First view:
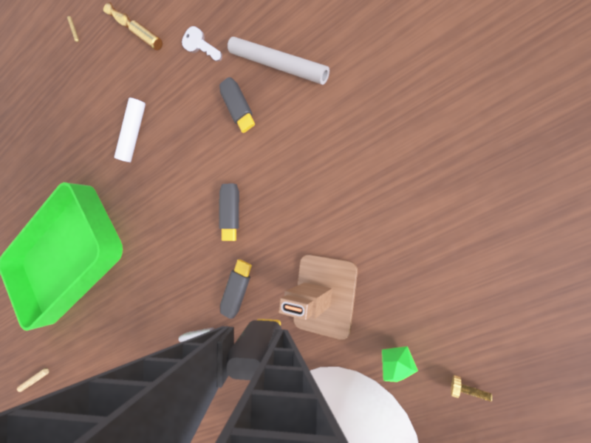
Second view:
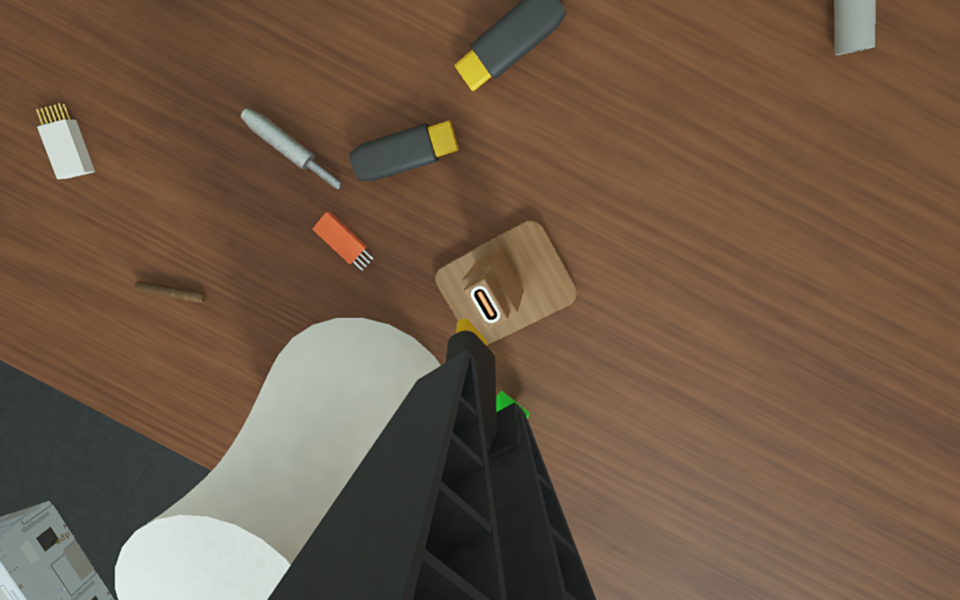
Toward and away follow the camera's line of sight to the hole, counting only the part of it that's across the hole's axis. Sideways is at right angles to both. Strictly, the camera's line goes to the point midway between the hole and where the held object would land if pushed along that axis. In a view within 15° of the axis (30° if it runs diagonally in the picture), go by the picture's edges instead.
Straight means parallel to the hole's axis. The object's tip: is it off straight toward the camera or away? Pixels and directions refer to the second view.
Toward, by 11°.

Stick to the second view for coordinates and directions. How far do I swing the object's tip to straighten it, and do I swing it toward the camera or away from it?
11°, away from the camera

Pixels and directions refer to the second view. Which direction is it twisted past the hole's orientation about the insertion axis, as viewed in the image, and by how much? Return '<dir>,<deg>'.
counterclockwise,5

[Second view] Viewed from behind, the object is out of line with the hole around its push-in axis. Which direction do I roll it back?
Clockwise

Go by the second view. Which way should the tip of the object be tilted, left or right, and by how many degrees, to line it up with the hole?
Right, 14 degrees

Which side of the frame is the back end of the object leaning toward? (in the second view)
Right

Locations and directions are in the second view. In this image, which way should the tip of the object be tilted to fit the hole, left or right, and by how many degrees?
Right, 14 degrees
